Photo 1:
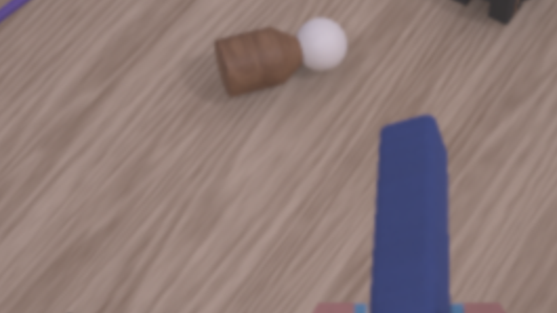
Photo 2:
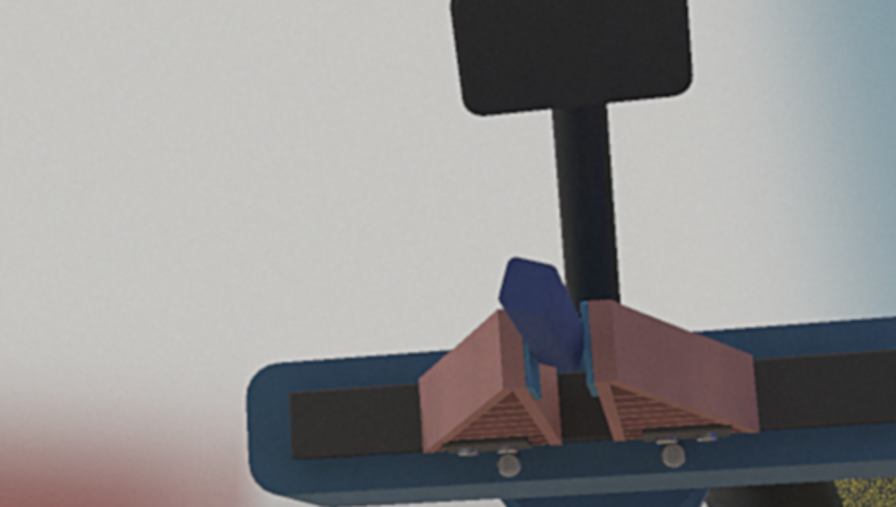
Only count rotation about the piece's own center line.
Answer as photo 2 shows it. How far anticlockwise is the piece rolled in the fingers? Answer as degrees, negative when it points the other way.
-18
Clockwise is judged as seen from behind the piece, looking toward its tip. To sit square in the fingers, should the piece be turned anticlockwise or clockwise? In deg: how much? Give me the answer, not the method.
clockwise, 18 degrees
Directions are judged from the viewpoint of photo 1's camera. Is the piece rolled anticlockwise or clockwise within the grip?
anticlockwise
